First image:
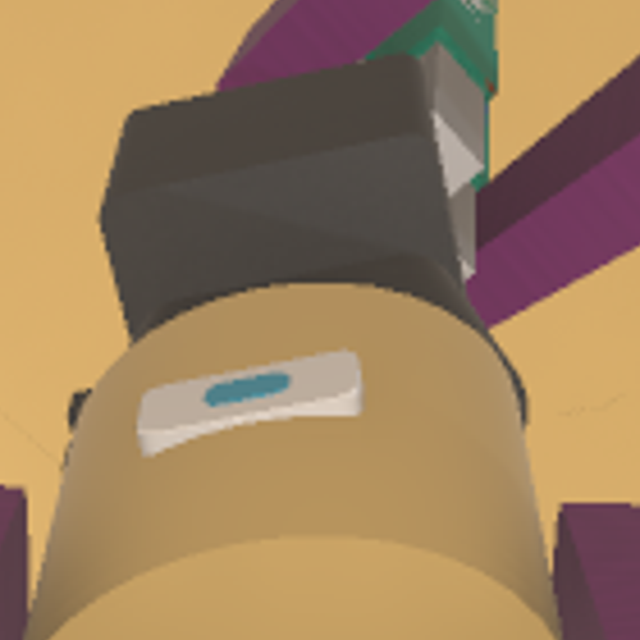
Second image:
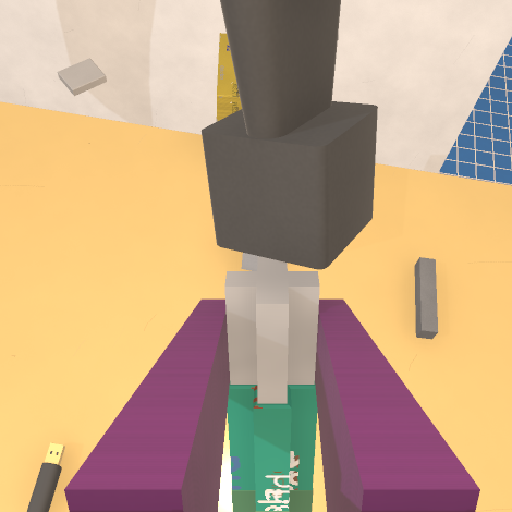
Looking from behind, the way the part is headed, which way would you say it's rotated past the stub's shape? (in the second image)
Clockwise.
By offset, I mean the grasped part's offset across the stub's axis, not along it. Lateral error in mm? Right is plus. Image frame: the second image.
5.1 mm
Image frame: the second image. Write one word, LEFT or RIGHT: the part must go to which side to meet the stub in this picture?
LEFT
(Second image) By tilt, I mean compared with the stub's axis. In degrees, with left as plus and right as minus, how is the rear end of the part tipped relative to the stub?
+3.6°
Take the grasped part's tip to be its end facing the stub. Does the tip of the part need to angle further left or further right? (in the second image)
Further left
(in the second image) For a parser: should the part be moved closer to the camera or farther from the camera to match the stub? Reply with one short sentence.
It should be moved closer to the camera.
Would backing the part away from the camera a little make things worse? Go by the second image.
Yes
